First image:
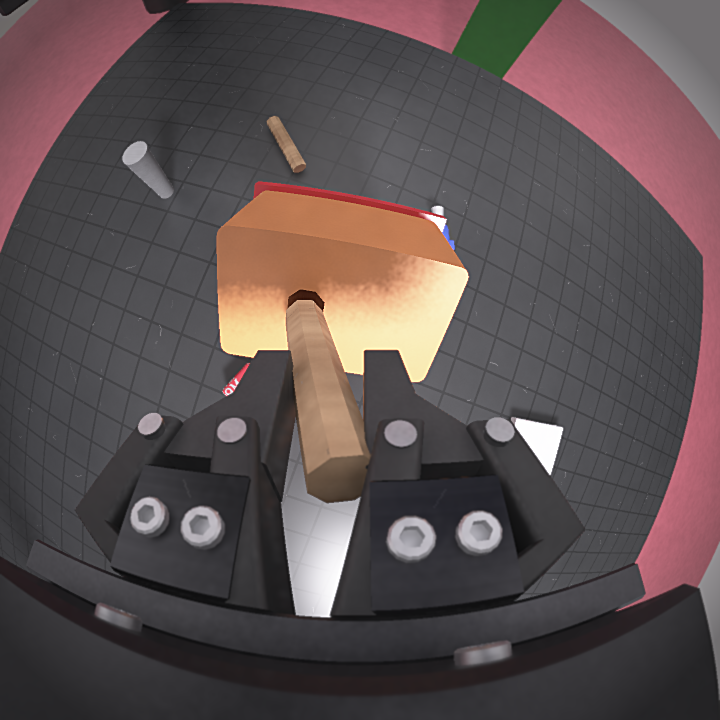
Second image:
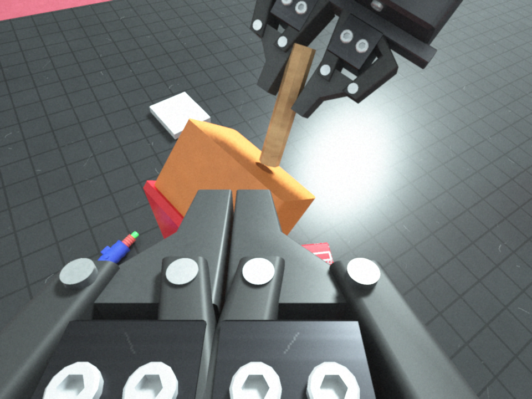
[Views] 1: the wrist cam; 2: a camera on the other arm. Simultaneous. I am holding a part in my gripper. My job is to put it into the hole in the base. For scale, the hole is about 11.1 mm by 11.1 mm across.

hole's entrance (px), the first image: [305, 306]
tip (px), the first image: [303, 317]
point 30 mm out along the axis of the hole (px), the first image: [289, 374]
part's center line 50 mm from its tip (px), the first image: [331, 433]
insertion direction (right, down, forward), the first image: [0.00, -0.66, 0.76]
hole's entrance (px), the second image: [264, 167]
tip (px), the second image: [269, 162]
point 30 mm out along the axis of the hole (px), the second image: [294, 121]
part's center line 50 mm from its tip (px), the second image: [297, 69]
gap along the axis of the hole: 3.4 mm
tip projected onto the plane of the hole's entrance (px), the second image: [265, 168]
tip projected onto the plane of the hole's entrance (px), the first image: [305, 310]
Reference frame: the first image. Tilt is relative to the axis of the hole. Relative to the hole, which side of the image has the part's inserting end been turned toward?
Left
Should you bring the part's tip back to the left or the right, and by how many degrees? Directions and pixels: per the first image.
The right, 10°
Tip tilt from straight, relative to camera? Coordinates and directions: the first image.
14° away from the camera.
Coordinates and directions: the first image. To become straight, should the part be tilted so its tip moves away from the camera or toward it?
It should be tilted so its tip moves toward the camera.
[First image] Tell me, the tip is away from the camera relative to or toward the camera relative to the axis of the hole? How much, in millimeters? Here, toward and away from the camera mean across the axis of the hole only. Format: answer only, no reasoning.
away, 1.7 mm
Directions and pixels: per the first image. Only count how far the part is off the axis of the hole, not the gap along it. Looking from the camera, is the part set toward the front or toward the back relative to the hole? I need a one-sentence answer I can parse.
It is set toward the back.
